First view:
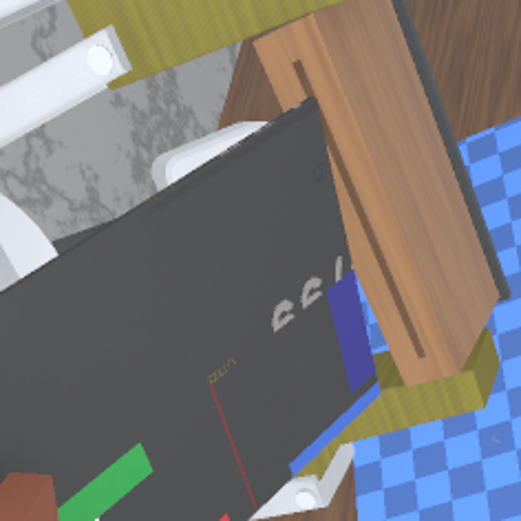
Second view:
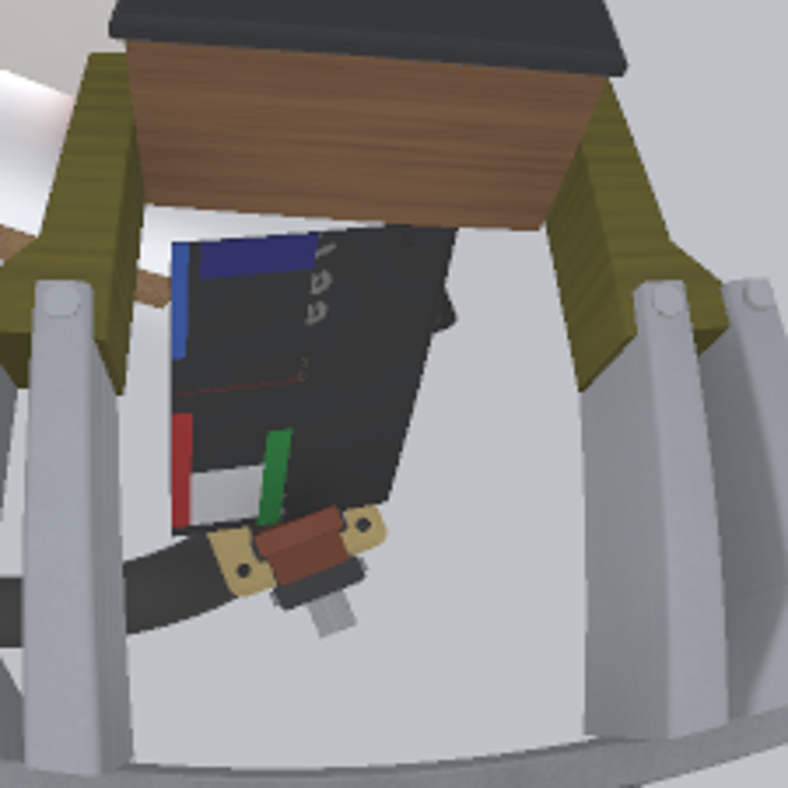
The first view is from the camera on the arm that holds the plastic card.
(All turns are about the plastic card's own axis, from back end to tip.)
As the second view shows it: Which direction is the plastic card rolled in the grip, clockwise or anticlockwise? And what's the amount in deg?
clockwise, 14 deg
